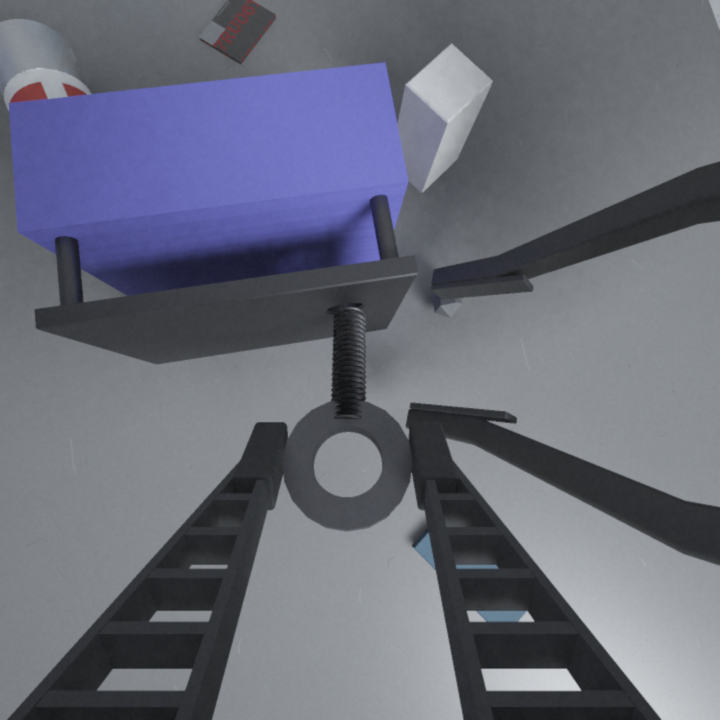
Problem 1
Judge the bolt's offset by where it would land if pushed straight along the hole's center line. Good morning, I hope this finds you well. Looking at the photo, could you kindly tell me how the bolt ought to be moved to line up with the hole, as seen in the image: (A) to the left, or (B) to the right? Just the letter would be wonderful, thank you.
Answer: A
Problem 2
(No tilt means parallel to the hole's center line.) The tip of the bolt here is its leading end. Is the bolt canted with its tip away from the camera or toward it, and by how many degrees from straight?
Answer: Tip away from the camera, 19°
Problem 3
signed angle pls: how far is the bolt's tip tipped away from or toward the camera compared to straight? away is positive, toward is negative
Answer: +19°
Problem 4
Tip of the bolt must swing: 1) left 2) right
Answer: 1
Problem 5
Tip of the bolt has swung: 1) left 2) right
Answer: 2
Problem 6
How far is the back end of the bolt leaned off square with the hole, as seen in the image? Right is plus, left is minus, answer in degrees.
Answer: -9°
